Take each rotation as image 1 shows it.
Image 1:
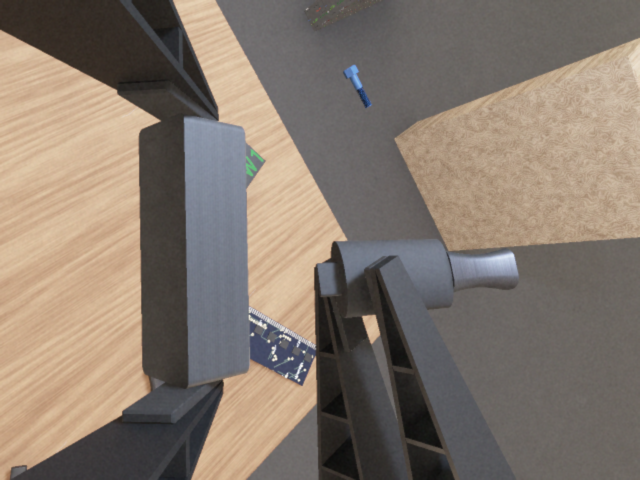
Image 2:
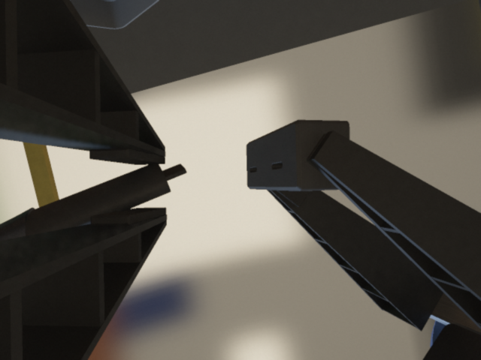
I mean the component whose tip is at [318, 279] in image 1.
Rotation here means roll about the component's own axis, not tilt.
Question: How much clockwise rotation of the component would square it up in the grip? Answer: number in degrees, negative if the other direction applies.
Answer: 15

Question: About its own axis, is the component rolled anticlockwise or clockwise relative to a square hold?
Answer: anticlockwise
